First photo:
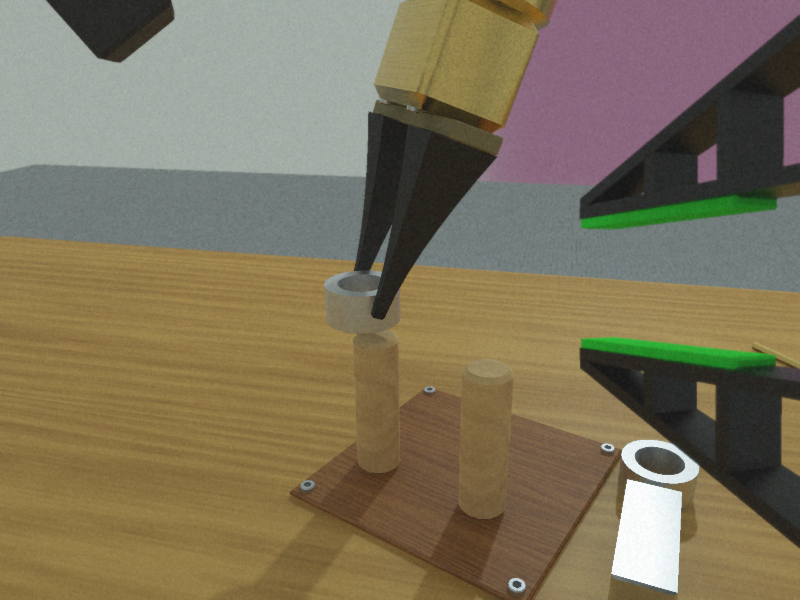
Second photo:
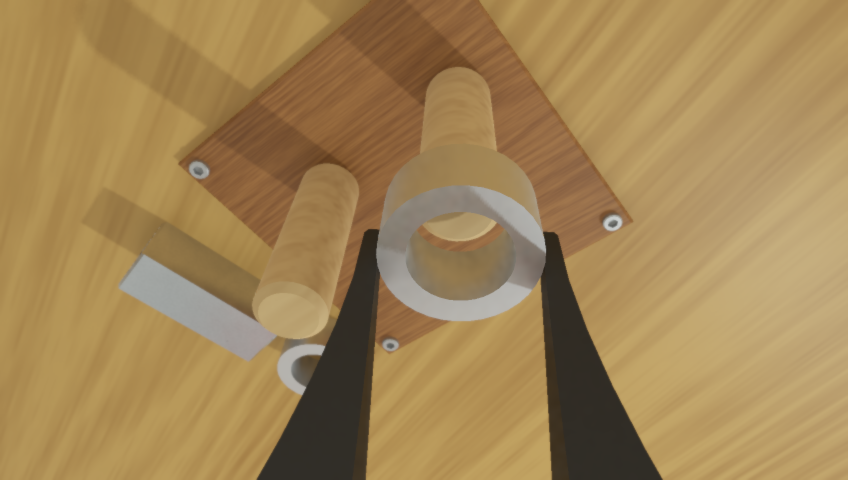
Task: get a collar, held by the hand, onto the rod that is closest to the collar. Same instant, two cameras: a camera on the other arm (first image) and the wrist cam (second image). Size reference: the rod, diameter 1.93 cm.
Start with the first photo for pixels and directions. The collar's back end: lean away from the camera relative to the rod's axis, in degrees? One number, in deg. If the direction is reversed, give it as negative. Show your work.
If it were straight, the collar would be seen about 67° from end-on
It's seen about 67° from end-on
Its back end leans 67 - 67 = 0°
Answer: 0

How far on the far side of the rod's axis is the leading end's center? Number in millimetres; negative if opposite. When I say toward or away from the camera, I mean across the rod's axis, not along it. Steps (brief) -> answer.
The first photo: leading end at (363, 318), rod at (375, 335)
The second photo: leading end at (460, 211), rod at (458, 210)
Let g be the gap along the axis, d the offset away from the first photo's camera, and s the offset to the right in the first photo
s ≈ -4.8 mm
In the first photo it looks 7.0 mm out along the axis: 0.91 g + 0.42 d = 7.0
In the second photo it looks 0.3 mm across the axis (right is positive): 0.96 d - 0.28 s = 0.3
Solving: g = 8.2 mm, d = -1.1 mm
Answer: -1.1

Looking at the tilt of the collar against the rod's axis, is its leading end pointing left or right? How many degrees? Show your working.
Leading end at (363, 318)
10 mm back along its center line: (362, 296)
If it were straight, that would be at (362, 296)
The difference has a component of 0.0 px right
At about 2.46 px/mm, that's 0.0 / 2.46 = 0.0 mm
Its back end leans asin(0.0 / 10) = 0° that way
Answer: 0°

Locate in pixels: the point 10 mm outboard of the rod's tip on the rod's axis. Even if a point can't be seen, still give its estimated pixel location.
(375, 313)

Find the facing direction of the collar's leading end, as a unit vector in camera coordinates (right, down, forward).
[0.01, 0.93, 0.37]

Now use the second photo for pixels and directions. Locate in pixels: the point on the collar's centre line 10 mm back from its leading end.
(460, 240)

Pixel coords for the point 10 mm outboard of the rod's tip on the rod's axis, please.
(458, 236)

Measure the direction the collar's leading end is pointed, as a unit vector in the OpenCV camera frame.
[0.04, -0.58, 0.82]

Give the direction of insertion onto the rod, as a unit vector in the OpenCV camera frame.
[0.04, -0.58, 0.82]

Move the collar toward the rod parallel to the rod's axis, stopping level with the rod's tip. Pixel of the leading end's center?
(459, 190)

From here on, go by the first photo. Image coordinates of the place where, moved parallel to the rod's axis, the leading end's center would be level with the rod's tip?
(364, 336)
